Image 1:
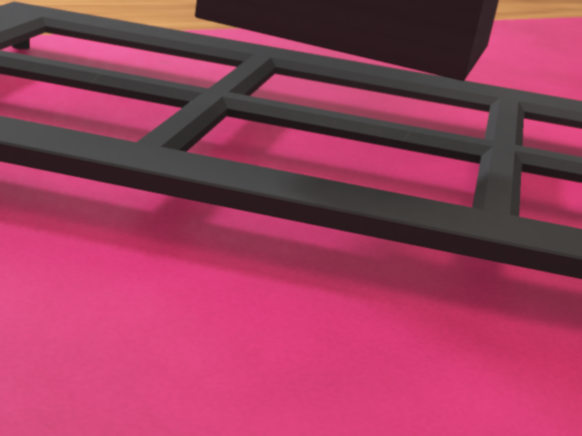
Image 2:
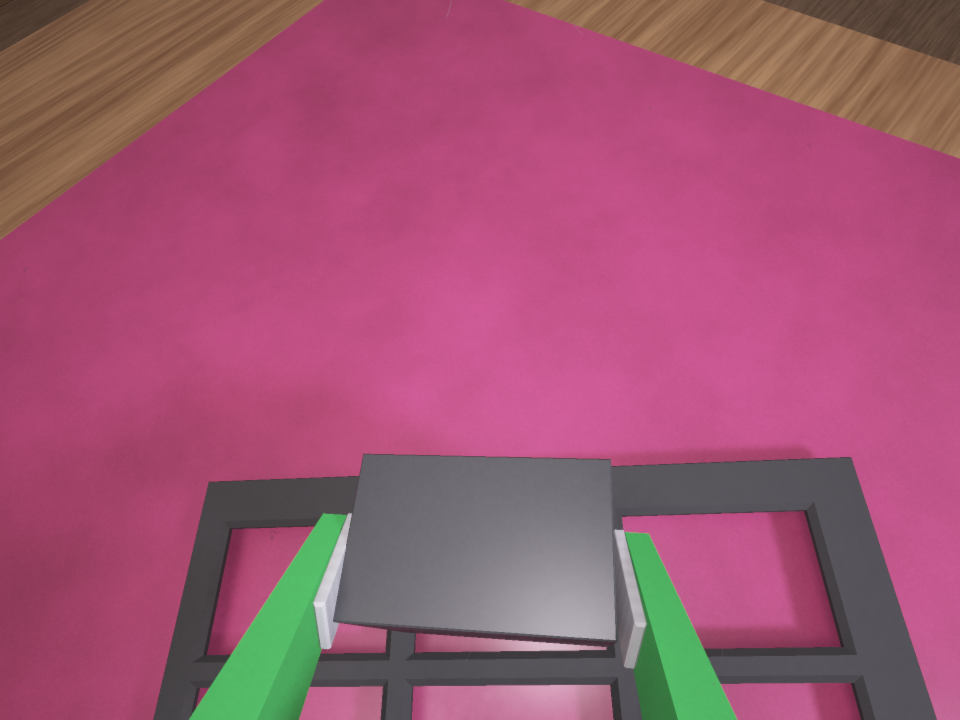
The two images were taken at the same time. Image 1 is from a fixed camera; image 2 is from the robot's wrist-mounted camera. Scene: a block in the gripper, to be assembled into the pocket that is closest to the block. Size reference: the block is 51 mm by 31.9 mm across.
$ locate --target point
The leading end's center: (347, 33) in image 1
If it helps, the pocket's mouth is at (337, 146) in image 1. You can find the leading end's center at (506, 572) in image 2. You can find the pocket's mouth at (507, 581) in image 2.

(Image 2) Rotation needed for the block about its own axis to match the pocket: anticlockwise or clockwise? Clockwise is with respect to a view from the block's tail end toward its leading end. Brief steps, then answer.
Across its leading end, its midline runs from (502, 639) to (509, 512)
Matched to the pocket, that would run from (507, 639) to (505, 512)
So it's rolled about 4° clockwise
=> anticlockwise
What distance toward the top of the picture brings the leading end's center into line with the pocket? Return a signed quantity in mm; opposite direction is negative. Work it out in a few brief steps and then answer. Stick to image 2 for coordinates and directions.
Leading end at (506, 572), pocket at (507, 581)
Gap along the axis ≈ 22.8 mm
Pushed straight in, it lands at (511, 581)
Its miss has a component of 0.2 px toward the top of the picture
Scale that way ≈ 3.52 px/mm
Offset = 0.2 / 3.52 = 0.1 mm
=> -0.1
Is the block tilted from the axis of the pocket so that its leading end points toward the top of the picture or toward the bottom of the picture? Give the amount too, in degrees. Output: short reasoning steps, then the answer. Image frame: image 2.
Leading end at (506, 572)
30 mm back along its center line: (490, 554)
If it were straight, that would be at (496, 557)
The difference has a component of 3.3 px toward the top of the picture
At about 4.8 px/mm, that's 3.3 / 4.8 = 0.7 mm
Its tail end leans asin(0.7 / 30) = 1° that way, so its leading end points toward the bottom of the picture
=> down, 1°
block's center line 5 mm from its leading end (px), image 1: (352, 7)
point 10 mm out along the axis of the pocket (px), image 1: (345, 98)
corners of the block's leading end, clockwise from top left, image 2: (422, 509), (601, 515), (605, 647), (406, 632)
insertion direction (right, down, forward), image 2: [0.09, 0.46, 0.88]
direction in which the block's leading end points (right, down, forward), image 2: [0.13, 0.48, 0.87]
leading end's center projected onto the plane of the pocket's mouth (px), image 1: (330, 145)
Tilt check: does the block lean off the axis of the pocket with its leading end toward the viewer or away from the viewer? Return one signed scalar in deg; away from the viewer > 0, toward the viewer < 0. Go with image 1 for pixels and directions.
+2
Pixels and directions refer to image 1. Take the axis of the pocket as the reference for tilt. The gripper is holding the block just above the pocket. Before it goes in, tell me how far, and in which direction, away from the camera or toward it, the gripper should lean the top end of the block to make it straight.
2 degrees, away from the camera
